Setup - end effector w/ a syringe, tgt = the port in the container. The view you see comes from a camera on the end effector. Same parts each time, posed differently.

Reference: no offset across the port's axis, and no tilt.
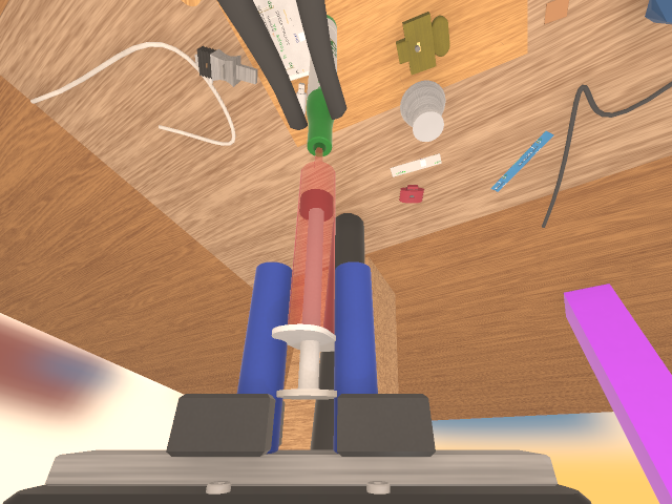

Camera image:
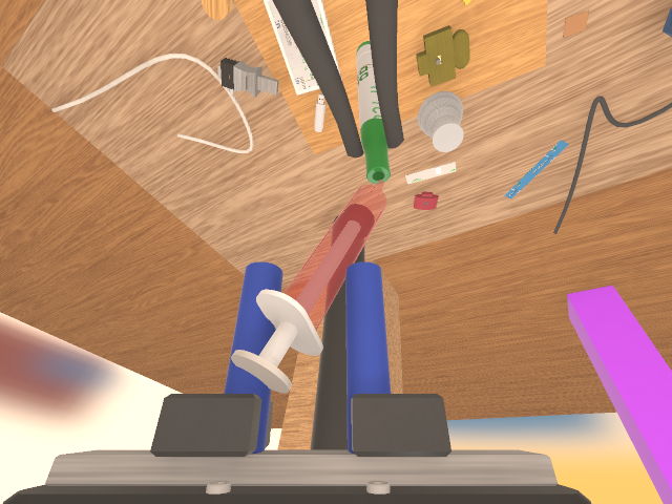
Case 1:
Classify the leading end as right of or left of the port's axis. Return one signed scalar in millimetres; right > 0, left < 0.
1.1
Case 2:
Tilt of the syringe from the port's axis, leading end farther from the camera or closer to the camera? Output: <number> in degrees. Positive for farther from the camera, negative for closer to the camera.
18.5
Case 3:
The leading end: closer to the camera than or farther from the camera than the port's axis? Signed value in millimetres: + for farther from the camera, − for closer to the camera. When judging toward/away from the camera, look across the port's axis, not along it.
2.0
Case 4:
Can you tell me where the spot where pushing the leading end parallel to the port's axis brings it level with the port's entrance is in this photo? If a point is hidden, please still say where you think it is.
[381, 178]

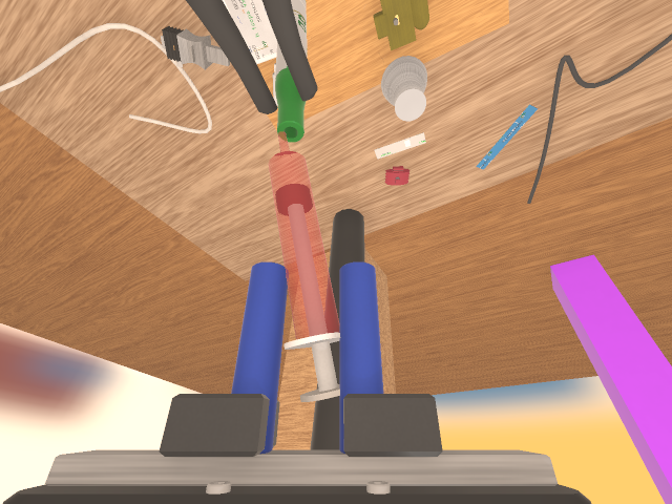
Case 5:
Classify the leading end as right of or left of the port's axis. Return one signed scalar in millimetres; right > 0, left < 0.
-3.5
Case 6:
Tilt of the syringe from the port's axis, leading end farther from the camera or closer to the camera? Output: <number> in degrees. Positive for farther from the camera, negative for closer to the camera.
-5.7
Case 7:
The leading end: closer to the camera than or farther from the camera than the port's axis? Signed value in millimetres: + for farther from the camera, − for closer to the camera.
-1.2
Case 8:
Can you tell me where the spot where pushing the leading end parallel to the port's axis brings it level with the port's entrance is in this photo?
[282, 129]
